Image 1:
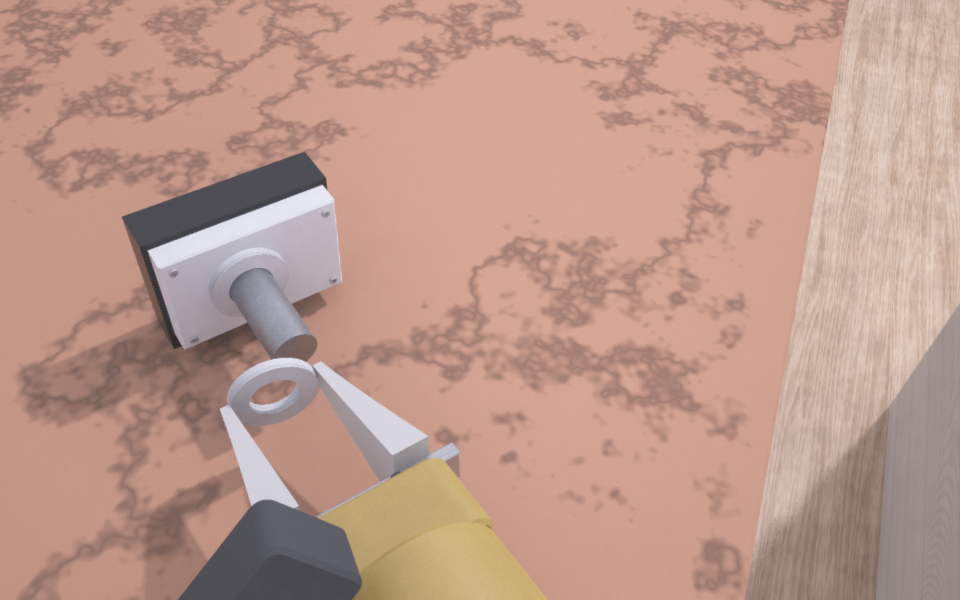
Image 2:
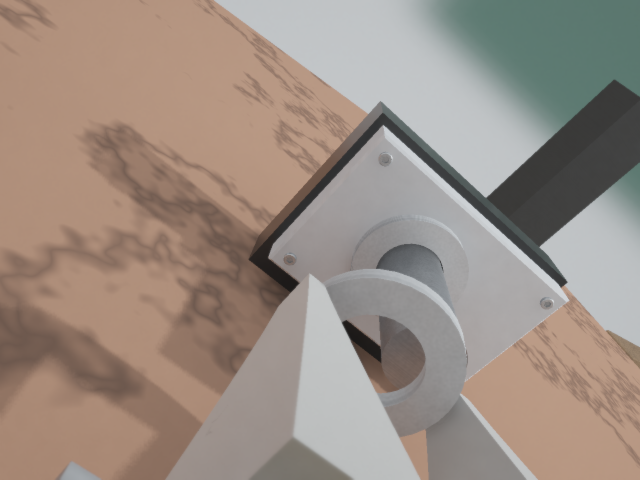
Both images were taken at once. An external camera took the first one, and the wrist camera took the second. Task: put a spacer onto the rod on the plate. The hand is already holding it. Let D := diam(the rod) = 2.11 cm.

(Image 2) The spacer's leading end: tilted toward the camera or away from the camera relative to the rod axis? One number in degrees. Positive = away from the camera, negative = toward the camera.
+6

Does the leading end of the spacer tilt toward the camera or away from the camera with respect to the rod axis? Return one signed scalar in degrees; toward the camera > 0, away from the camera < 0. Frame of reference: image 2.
-6

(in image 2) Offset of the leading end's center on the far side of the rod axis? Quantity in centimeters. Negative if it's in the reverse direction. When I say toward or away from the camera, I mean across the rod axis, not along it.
-1.3

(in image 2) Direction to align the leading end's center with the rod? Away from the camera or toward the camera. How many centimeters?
away, 1.3 cm

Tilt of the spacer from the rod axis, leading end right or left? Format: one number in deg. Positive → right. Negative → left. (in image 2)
+6

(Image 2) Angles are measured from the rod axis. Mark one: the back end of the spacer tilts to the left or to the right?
left

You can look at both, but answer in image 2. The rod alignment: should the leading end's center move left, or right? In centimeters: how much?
right, 1.1 cm

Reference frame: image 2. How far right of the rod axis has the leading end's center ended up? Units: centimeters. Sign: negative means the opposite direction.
-1.1
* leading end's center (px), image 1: (271, 387)
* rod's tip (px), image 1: (295, 352)
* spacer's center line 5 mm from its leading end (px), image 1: (275, 396)
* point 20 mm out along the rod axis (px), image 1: (316, 383)
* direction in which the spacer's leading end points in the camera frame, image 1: [-0.43, -0.69, 0.58]
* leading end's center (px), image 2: (375, 349)
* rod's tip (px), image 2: (424, 361)
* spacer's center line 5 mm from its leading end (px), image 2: (372, 361)
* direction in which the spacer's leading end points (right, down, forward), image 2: [0.19, -0.31, 0.93]
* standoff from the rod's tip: 1.2 cm
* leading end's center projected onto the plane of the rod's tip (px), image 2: (374, 319)
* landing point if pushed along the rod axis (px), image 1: (259, 368)
